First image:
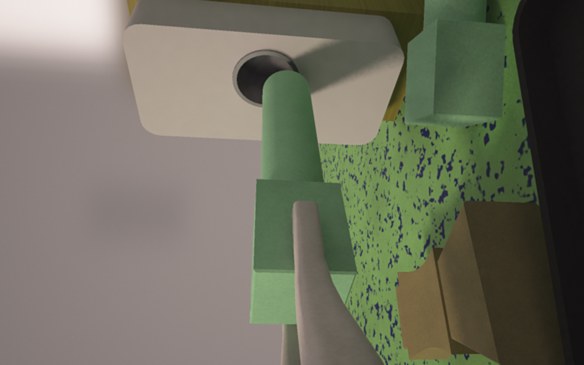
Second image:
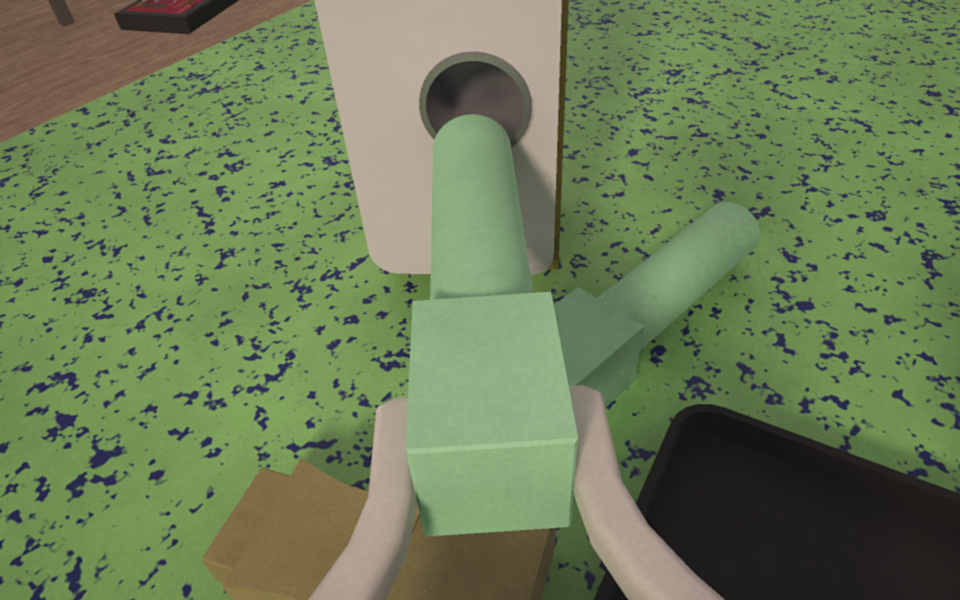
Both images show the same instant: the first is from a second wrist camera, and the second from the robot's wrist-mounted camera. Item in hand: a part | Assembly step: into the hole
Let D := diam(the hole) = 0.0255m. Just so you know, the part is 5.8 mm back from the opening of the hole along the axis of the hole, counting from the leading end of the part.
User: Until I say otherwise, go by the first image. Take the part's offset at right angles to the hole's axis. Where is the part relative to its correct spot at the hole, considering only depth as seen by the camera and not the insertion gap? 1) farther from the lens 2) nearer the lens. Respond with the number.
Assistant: 1
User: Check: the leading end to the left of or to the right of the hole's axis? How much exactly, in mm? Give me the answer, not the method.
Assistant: right, 8.5 mm
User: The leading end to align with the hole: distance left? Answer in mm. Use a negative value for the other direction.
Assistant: 8.5
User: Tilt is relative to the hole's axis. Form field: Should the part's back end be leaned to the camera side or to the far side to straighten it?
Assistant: The back end should be leaned 7.4° to the far side.
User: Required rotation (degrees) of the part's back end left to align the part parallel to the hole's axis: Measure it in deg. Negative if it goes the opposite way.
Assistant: -0.1
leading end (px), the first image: (286, 92)
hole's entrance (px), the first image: (266, 81)
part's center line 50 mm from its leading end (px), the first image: (291, 167)
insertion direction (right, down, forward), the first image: [-0.05, -0.76, 0.65]
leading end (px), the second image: (471, 150)
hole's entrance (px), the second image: (475, 109)
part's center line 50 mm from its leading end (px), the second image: (480, 274)
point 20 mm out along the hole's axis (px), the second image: (467, 149)
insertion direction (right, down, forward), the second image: [0.08, -0.69, 0.72]
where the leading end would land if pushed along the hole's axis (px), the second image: (473, 139)
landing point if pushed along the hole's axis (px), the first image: (285, 84)
